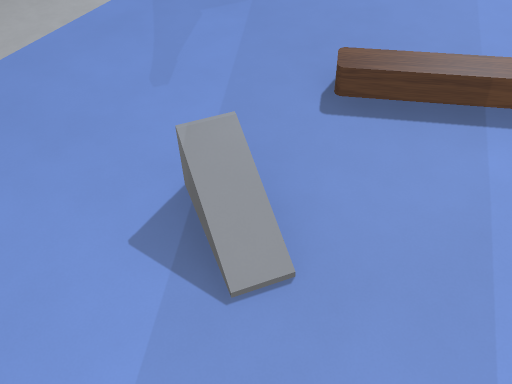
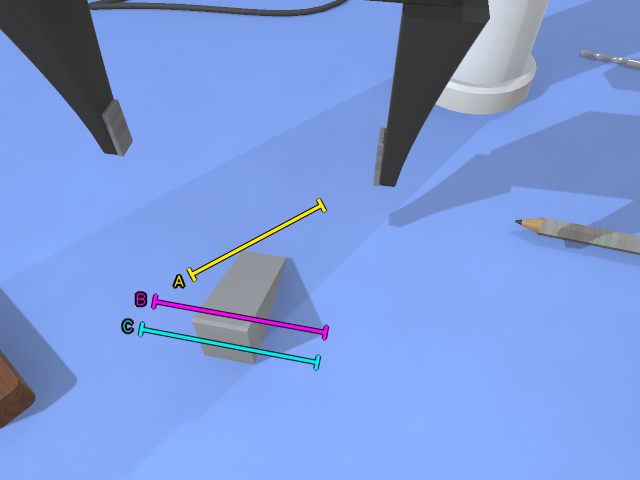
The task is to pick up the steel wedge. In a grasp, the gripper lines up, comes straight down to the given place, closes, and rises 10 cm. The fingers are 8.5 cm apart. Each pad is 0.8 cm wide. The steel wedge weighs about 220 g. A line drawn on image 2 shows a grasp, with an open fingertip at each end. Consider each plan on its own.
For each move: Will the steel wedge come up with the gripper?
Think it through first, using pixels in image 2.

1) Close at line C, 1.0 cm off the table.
Open fingertips: (141, 329) and (317, 362)
Way in: clear.
The fingers overlap it by 2.2 cm from their tips.
Width at the pads: 2.4 cm
Once gripped, the pads press on it head-on.
Weight: about 220 g
Center of mass: (240, 307), 2.1 cm horizontally from the middle of where it's gripped
The pads can hold that.
Answer: Yes

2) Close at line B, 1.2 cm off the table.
Open fingertips: (154, 301) and (325, 332)
Way in: clear.
The fingers overlap it by 1.5 cm from their tips.
Width at the pads: 2.4 cm
Once gripped, the pads press on it head-on.
Weight: about 220 g
Center of mass: (240, 307), 0.6 cm horizontally from the middle of where it's gripped
The pads can hold that.
Answer: Yes
